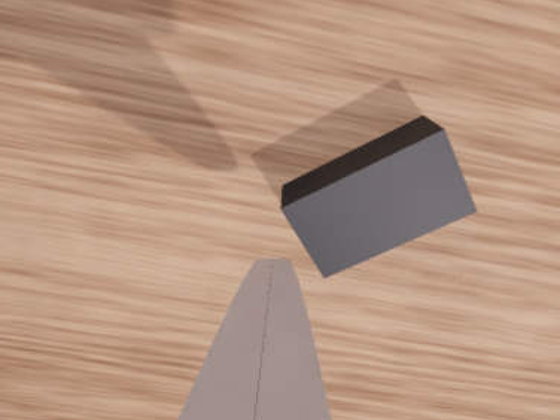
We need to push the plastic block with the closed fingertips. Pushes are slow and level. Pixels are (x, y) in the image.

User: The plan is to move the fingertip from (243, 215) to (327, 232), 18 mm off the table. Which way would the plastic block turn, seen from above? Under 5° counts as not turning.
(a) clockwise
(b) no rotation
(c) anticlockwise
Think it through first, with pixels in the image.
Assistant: In the image, it goes mostly right.
The center of mass is at (373, 197).
The push's line passes below the center of mass.
Pushing right, below the center of mass, turns it counterclockwise.
Answer: c
